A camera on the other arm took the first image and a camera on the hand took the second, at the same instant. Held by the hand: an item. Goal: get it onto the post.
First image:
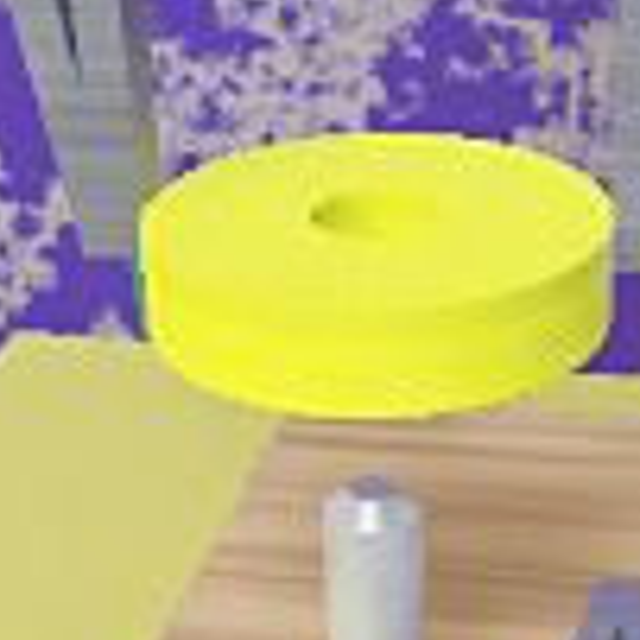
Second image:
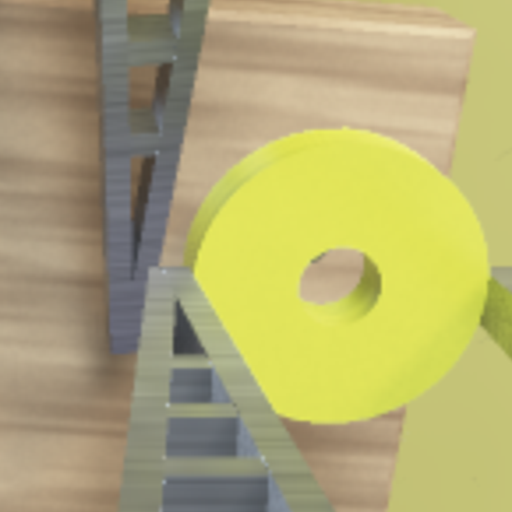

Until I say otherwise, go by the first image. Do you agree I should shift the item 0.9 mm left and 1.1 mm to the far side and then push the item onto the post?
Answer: Yes. It's already straight, so go ahead.
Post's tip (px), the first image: [372, 488]
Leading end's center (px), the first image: [381, 318]
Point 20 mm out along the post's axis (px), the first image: [362, 180]
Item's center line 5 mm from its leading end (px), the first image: [378, 238]
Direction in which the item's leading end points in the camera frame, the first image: [0.01, 0.84, 0.54]
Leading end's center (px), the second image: [323, 266]
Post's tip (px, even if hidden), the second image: [306, 240]
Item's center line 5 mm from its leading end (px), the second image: [336, 282]
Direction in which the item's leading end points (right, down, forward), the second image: [0.00, -0.32, 0.95]
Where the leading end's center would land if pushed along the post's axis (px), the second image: [297, 231]
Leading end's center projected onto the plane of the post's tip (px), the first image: [386, 496]

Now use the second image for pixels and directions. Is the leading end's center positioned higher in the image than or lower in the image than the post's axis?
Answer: Higher

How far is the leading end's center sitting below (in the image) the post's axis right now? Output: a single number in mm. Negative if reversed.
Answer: -1.0
